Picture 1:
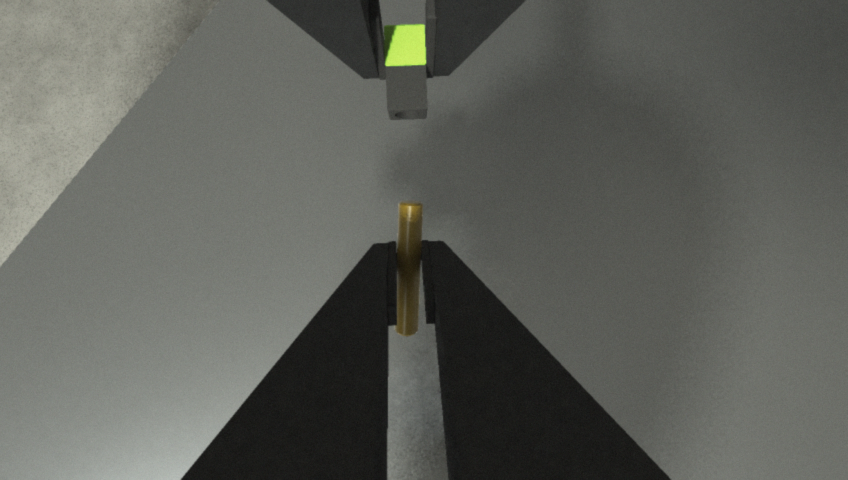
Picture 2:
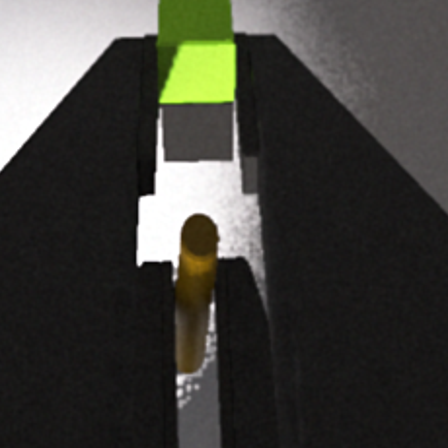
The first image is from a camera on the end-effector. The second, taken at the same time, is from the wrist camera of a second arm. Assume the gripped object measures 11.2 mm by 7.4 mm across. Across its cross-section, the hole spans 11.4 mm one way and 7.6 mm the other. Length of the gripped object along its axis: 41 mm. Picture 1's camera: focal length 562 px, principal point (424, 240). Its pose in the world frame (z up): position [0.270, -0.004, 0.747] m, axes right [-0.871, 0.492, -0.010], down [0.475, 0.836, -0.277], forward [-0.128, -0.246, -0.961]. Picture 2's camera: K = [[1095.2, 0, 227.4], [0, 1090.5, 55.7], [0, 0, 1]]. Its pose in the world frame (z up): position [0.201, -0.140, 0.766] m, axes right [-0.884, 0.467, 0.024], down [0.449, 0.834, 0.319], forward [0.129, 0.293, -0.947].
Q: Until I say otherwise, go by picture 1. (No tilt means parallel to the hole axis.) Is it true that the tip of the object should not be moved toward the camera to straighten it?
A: Yes

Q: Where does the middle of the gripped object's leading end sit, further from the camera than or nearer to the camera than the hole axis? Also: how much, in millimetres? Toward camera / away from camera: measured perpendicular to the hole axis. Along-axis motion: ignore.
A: further, 2.1 mm

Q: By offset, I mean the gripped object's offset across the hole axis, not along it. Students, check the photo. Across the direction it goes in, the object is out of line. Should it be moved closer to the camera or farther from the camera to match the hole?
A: Closer

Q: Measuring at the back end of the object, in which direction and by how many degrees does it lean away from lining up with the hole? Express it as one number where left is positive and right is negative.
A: +4°

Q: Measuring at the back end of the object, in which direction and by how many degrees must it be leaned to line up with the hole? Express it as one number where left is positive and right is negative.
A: -4°
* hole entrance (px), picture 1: (407, 114)
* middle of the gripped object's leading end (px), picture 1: (411, 201)
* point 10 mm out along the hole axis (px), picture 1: (409, 148)
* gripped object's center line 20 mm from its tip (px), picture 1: (408, 266)
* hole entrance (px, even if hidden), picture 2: (197, 133)
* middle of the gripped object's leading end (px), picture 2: (199, 234)
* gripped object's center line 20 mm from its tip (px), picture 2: (193, 296)
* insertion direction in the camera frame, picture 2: [0.00, -0.81, -0.59]
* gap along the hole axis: 25.7 mm
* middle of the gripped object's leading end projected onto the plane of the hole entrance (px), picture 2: (197, 125)
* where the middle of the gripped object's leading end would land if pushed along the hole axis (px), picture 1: (407, 116)

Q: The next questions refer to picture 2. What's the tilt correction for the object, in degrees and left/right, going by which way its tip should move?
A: 4° left

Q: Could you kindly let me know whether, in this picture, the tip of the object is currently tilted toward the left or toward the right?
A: The tip is tilted toward the right.

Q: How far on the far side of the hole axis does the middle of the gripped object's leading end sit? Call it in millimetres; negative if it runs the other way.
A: 2.1

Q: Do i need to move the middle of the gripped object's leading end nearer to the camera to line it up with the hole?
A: yes
